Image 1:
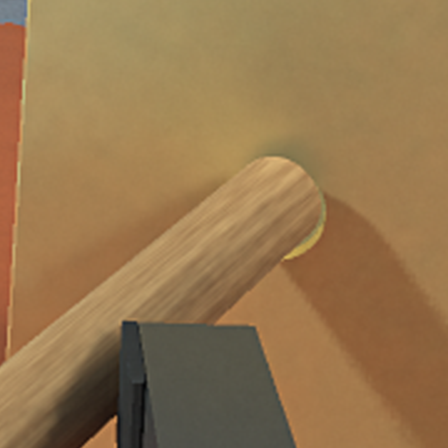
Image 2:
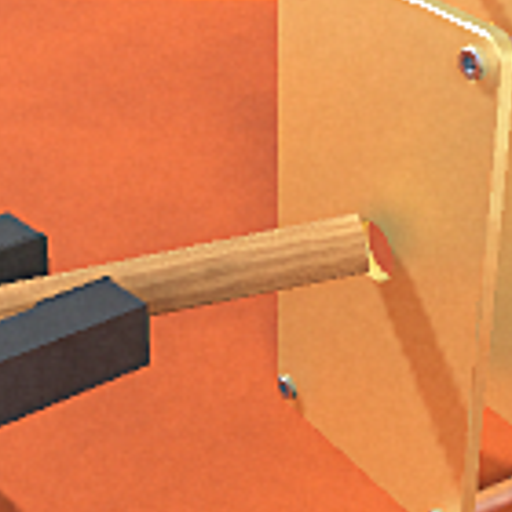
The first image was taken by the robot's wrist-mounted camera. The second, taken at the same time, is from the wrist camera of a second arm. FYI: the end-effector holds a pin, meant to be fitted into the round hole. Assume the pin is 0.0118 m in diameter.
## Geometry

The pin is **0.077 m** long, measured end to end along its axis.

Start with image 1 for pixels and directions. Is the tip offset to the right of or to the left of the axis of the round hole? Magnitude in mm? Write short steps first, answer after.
Tip at [278, 200], round hole at [276, 213]
Gap along the axis ≈ 2.7 mm
Pushed straight in, it lands at [278, 193]
Its miss has a component of 1.1 px right
Scale that way ≈ 7.84 px/mm
Offset = 1.1 / 7.84 = 0.1 mm
Answer: 0.1 mm right
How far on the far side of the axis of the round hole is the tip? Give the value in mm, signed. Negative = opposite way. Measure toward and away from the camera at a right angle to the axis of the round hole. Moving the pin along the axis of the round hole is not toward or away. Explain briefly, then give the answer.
Image 1: tip at [278, 200], round hole at [276, 213]
Image 2: tip at [361, 242], round hole at [373, 251]
Let g be the gap along the axis, d the offset away from image 1's camera, and s the offset to the right in image 1
s ≈ 0.1 mm
In image 1 it looks -1.7 mm out along the axis: 0.31 g + 0.95 d = -1.7
In image 2 it looks 1.5 mm out along the axis: 0.85 g + 0.27 d - 0.45 s = 1.5
Solving: g = 2.7 mm, d = -2.7 mm
Answer: -2.7
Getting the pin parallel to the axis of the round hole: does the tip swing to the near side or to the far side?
far side
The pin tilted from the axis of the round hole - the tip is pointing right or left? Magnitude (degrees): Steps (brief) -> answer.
Tip at [278, 200]
50 mm back along its center line: [79, 373]
If it were straight, that would be at [277, 351]
The difference has a component of 201.8 px left
At about 9.71 px/mm, that's 201.8 / 9.71 = 20.8 mm
Its rear end leans asin(20.8 / 50) = 25° that way, so its tip points right
Answer: 25° right
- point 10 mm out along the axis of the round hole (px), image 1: [276, 239]
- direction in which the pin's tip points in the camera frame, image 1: [0.51, -0.42, 0.75]
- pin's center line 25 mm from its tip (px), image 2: [234, 268]
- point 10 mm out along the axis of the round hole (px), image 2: [330, 265]
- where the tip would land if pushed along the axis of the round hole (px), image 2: [373, 238]
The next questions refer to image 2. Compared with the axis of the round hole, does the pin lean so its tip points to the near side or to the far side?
near side
